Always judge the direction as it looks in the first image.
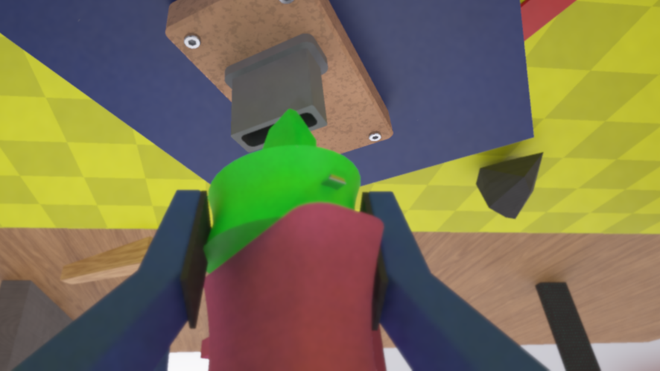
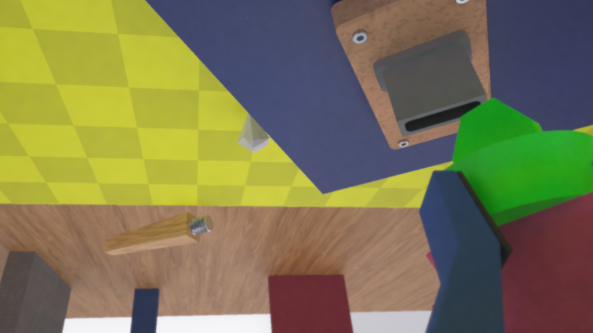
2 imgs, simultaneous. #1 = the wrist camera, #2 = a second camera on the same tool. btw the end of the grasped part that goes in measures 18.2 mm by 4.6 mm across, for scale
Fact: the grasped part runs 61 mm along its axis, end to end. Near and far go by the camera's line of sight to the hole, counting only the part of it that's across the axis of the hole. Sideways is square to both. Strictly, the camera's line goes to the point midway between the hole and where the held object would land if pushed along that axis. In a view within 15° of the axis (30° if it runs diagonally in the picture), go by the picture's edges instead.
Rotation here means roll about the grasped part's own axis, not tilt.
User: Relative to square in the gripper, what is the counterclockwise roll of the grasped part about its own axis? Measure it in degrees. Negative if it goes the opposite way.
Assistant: -30.9
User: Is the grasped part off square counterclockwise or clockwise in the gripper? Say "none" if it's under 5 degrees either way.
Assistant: Clockwise
